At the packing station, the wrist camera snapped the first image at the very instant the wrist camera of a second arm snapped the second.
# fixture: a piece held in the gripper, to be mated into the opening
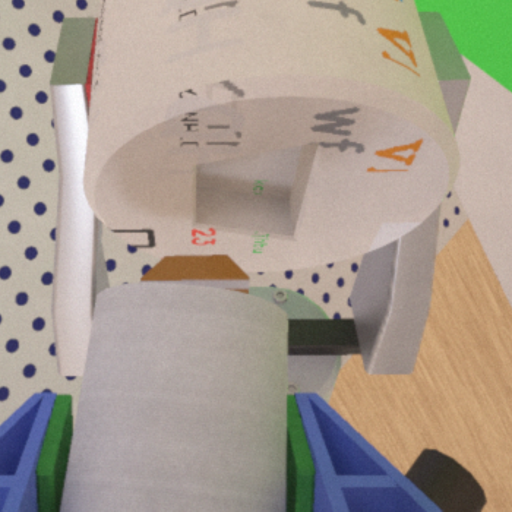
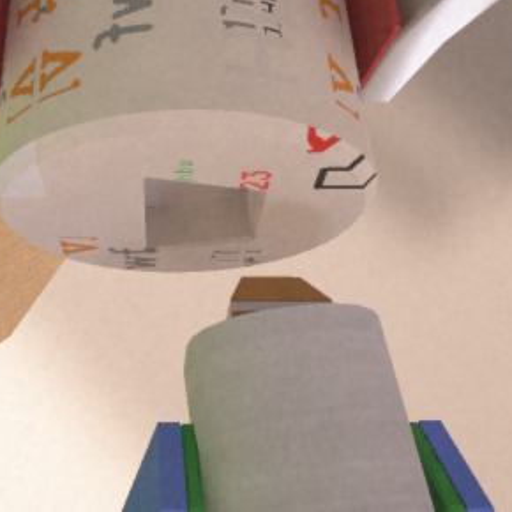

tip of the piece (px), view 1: [195, 271]
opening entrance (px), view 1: [250, 198]
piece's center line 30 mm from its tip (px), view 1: [175, 489]
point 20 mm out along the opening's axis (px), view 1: [259, 316]
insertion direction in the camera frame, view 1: [0.00, -0.81, 0.59]
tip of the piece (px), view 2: [265, 293]
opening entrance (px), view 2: [200, 218]
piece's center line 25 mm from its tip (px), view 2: [302, 475]
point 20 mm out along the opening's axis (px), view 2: [206, 346]
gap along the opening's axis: 12.5 mm
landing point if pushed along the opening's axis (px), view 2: [258, 215]
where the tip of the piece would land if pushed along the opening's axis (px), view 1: [193, 200]
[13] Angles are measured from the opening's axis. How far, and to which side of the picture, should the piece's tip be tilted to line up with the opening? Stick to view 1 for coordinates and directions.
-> 6.2° to the left
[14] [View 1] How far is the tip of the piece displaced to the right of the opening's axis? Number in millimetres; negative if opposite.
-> -9.5
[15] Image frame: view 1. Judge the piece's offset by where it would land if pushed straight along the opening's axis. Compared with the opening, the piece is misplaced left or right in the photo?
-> Left
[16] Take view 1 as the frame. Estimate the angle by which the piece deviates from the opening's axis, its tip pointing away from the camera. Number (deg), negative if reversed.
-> -2.9
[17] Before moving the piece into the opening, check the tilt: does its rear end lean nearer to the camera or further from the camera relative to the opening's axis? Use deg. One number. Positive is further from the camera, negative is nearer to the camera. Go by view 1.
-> 2.9
